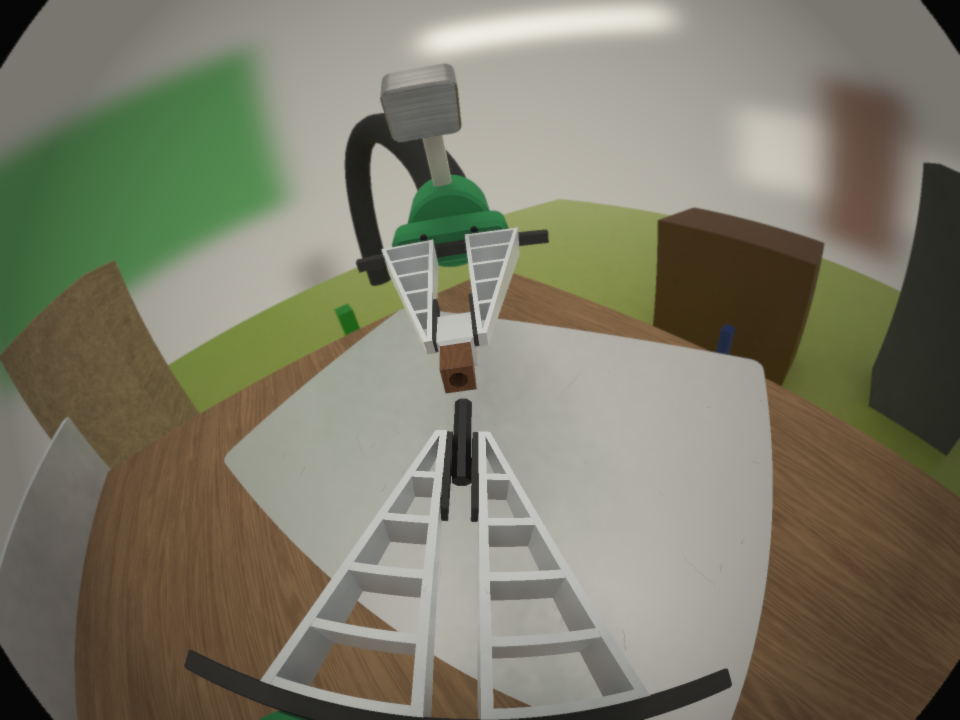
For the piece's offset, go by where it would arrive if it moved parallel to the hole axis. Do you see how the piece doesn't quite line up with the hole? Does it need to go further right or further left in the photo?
It needs to go further left.
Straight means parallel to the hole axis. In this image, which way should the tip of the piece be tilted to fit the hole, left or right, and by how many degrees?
Left, 4 degrees
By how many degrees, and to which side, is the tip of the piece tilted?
4° to the right
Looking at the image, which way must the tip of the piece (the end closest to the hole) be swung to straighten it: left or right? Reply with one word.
left
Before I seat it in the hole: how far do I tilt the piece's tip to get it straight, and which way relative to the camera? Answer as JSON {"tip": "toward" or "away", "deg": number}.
{"tip": "away", "deg": 5}
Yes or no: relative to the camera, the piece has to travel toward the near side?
Yes
